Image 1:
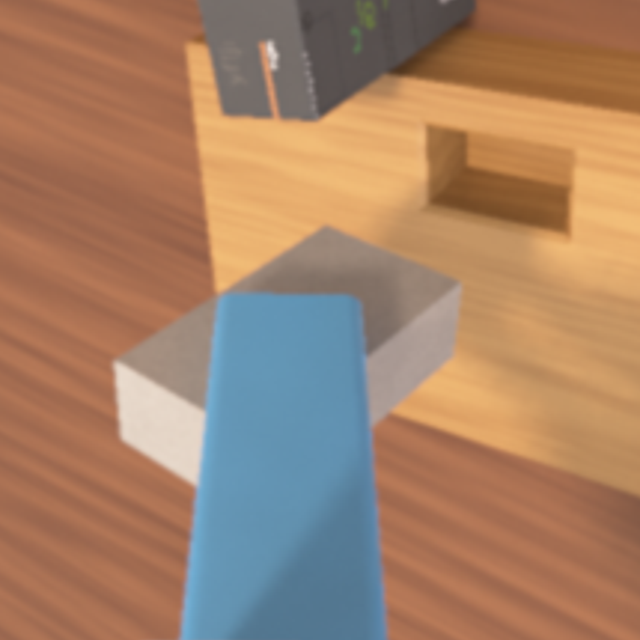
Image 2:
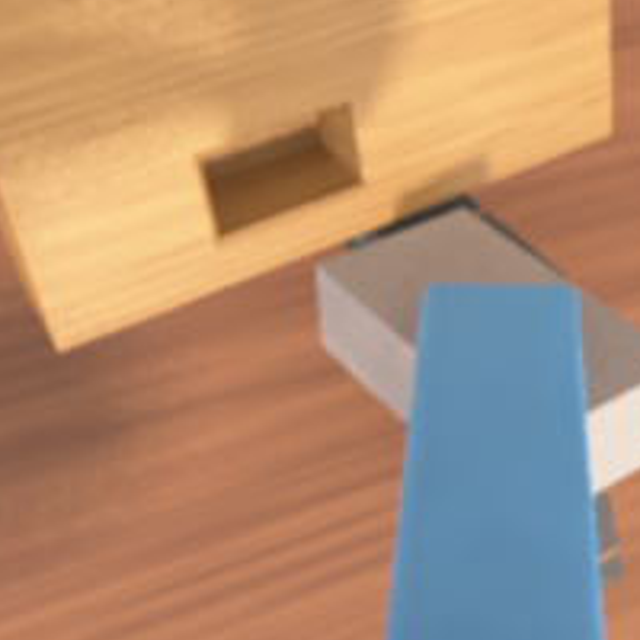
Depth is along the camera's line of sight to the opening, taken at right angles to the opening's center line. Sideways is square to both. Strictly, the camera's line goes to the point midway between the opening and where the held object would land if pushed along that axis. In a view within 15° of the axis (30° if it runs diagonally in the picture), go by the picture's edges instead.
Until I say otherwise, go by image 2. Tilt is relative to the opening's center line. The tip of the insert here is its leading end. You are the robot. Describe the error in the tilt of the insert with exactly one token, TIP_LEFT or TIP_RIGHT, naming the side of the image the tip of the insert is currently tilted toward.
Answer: TIP_LEFT

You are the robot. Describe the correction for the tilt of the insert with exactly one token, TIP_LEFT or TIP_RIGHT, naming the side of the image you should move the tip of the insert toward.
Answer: TIP_RIGHT

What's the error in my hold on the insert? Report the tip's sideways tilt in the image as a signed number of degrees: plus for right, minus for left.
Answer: -4.7°

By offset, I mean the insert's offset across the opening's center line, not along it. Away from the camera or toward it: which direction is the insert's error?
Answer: Toward the camera.

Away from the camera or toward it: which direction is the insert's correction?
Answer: Away from the camera.

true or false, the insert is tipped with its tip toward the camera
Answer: true

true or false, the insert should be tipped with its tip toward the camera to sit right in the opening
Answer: false

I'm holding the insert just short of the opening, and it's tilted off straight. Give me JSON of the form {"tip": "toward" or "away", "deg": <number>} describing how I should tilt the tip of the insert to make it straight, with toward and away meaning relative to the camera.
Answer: {"tip": "away", "deg": 4.0}

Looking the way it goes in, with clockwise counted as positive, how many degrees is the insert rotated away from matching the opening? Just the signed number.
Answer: +5.3
